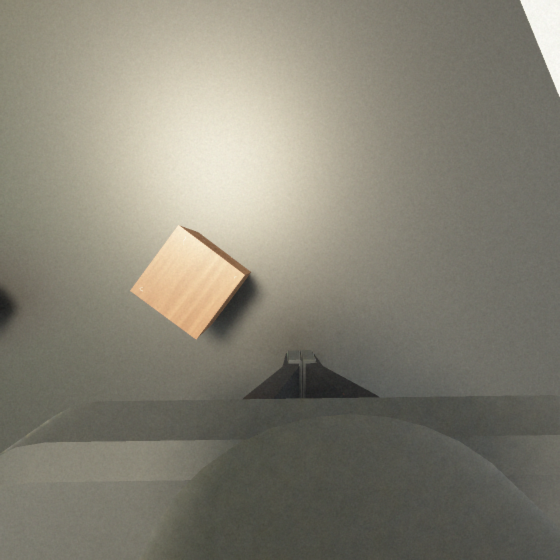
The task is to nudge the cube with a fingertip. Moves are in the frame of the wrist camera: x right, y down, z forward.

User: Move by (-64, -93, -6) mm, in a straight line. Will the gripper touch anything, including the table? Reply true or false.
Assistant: true

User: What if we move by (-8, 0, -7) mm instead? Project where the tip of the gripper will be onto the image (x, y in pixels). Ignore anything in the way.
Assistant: (284, 378)

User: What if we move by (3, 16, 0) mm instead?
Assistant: (305, 407)
